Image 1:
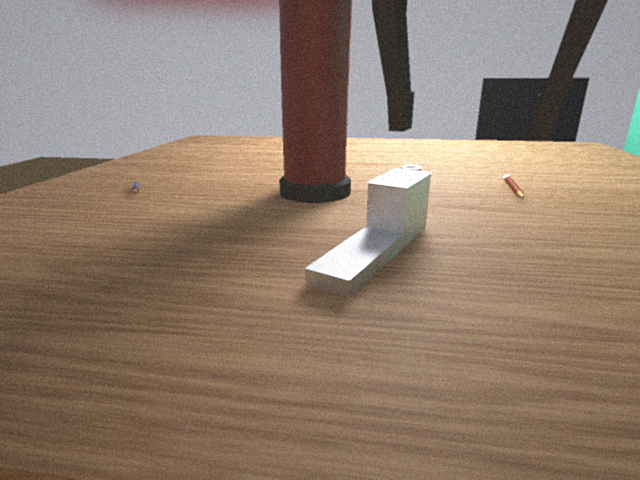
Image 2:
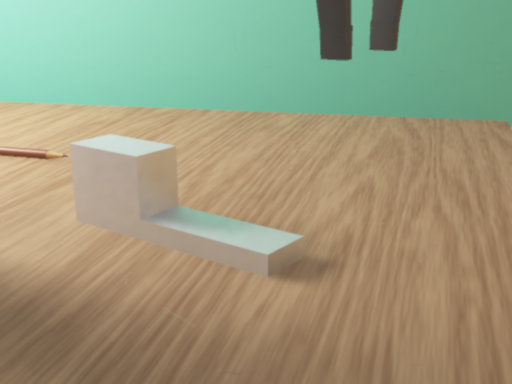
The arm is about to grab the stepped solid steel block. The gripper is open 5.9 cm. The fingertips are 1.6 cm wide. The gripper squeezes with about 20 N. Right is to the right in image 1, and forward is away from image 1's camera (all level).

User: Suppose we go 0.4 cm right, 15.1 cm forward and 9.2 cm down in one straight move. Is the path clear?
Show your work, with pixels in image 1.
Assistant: Path of the gripper's tip: (465, 133) to (404, 213)
Height above the table: 11.2 cm to 2.0 cm
After 12.4 cm, a finger hits the stepped solid steel block at (383, 184).
Answer: No
